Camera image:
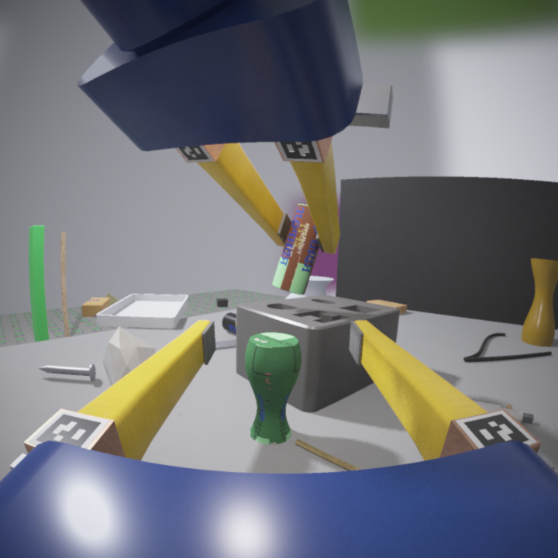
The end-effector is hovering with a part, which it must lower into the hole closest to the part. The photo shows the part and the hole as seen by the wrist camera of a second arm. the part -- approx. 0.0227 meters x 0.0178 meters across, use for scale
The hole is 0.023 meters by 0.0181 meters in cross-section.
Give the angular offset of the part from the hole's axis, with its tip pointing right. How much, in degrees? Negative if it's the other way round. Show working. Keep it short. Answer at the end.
Tip at (288,289)
30 mm back along its center line: (301,246)
If it were straight, that would be at (290,244)
The difference has a component of 11.6 px right
At about 1.5 px/mm, that's 11.6 / 1.5 = 7.7 mm
Its top leans asin(7.7 / 30) = 15° that way, so its tip points left
So: -15
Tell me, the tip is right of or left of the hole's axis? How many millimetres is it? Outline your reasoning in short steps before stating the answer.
Tip at (288,289), hole at (282,306)
Gap along the axis ≈ 13.3 mm
Pushed straight in, it lands at (287,309)
Its miss has a component of 4.5 px right
Scale that way ≈ 1.44 px/mm
Offset = 4.5 / 1.44 = 3.1 mm
So: right, 3.1 mm
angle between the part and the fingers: 72°
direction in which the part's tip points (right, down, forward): [-0.30, 0.95, 0.10]
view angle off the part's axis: 83°
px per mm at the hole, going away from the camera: 0.3
